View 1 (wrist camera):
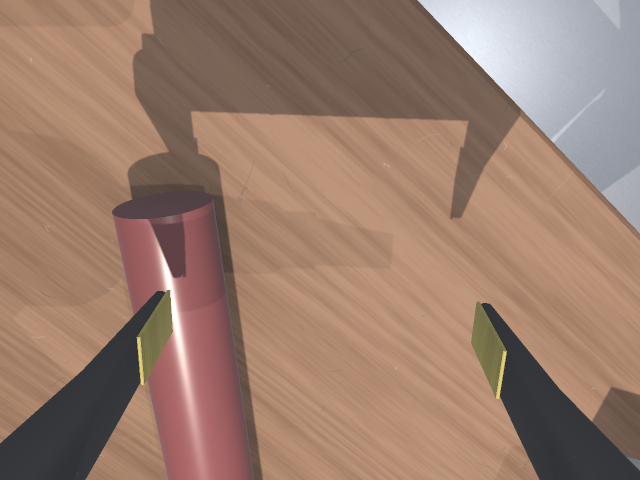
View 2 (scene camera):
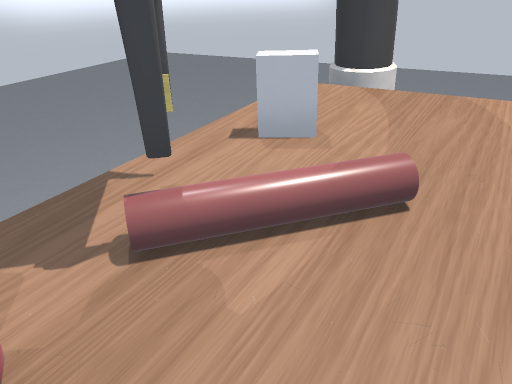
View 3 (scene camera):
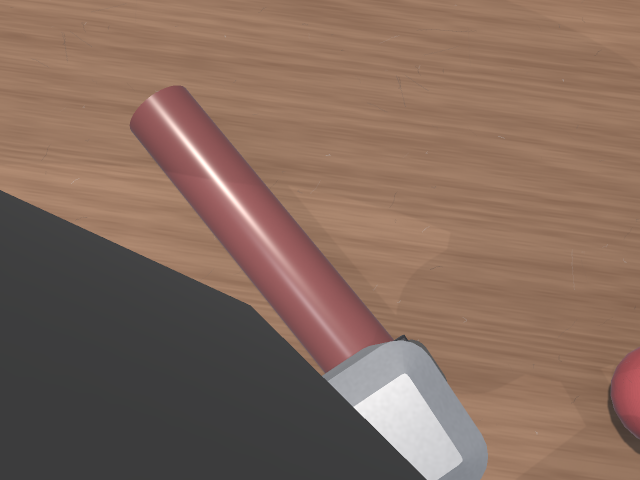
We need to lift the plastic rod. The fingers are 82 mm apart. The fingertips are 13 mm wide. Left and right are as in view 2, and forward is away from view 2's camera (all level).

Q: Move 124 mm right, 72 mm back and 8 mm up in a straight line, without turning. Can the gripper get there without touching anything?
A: Yes
